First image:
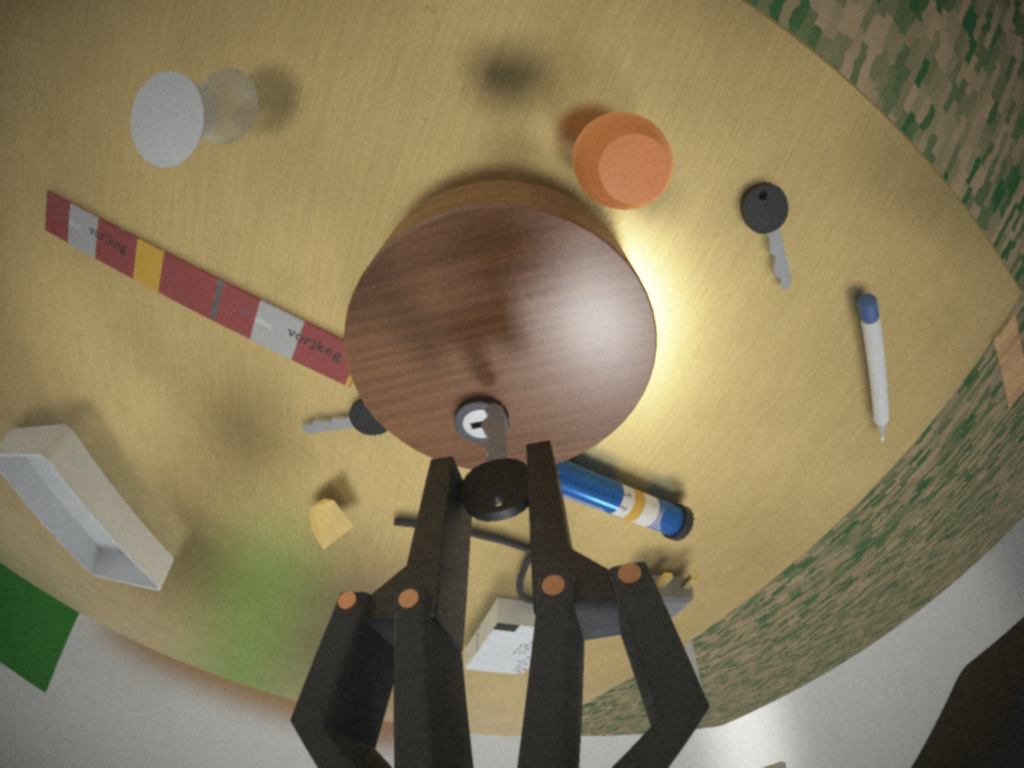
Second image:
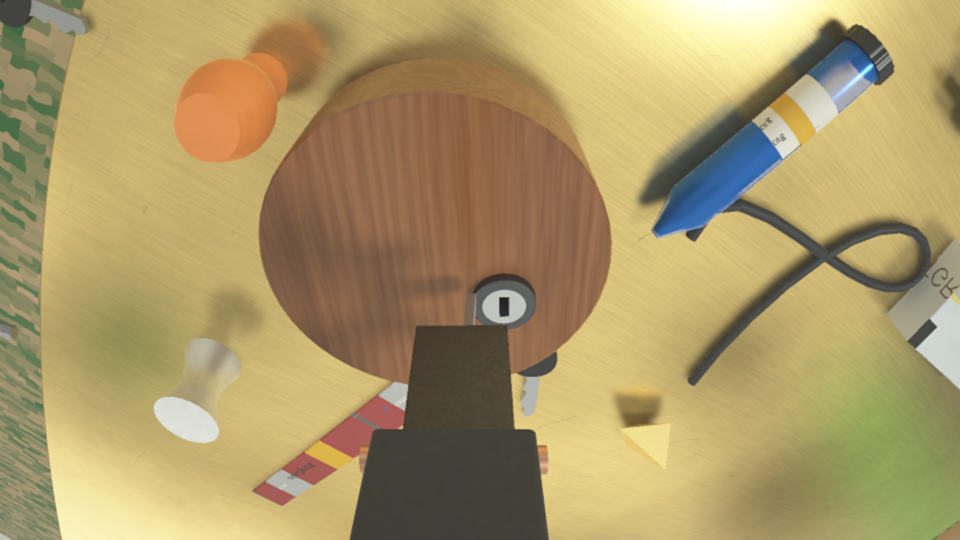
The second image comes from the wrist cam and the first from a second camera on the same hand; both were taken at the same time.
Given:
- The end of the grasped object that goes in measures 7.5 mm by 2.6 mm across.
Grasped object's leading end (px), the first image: (492,406)
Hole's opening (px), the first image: (481,424)
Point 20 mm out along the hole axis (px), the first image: (478,463)
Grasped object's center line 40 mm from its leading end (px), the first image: (497,490)
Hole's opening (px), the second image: (504,306)
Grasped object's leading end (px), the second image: (471,298)
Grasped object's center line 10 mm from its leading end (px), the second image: (469,318)
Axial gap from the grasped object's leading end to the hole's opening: 3.8 mm
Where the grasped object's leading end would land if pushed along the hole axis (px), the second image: (471,290)
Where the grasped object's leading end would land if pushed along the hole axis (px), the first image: (492,400)
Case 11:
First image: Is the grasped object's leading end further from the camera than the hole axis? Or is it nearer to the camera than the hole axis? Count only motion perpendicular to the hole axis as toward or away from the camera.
Nearer
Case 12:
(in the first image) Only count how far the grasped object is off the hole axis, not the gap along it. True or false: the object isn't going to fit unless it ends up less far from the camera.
False
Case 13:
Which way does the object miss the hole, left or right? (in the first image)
right
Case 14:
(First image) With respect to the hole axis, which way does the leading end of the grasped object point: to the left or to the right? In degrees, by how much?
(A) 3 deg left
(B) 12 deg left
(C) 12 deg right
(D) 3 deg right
A
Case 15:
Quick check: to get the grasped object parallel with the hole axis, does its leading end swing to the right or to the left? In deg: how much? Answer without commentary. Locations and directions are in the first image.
Right, 3 deg
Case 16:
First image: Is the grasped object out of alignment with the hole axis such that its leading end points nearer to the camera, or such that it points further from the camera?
Further
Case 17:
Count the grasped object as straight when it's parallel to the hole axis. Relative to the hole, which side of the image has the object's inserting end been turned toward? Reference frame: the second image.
Right
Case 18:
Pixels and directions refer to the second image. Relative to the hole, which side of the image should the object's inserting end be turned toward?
Left
